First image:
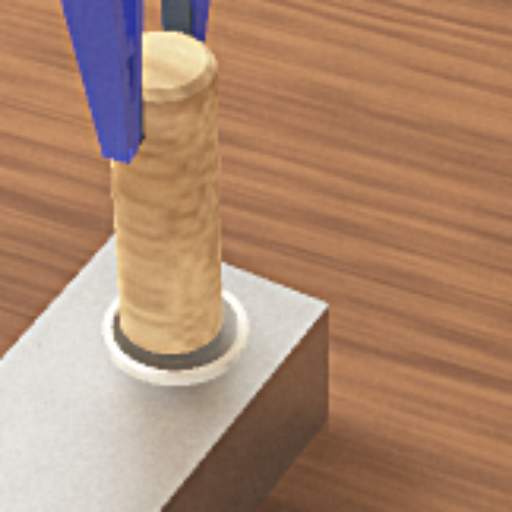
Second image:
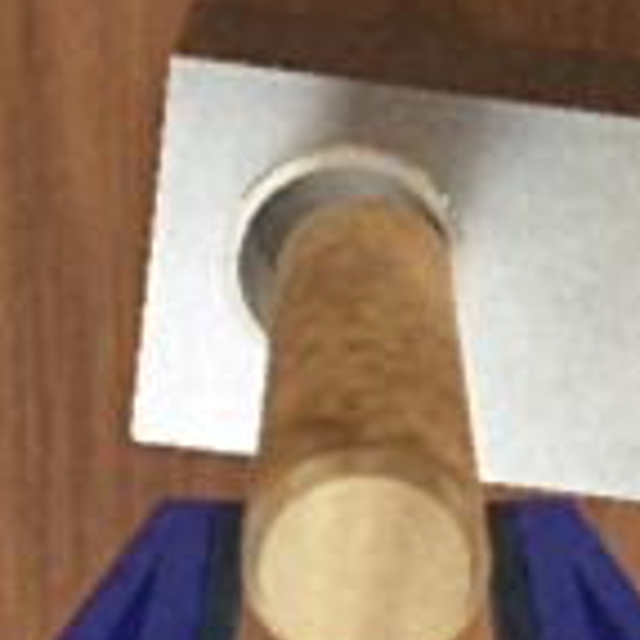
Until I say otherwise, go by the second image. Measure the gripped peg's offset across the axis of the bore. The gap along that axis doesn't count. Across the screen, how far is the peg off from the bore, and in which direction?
2.0 mm to the right
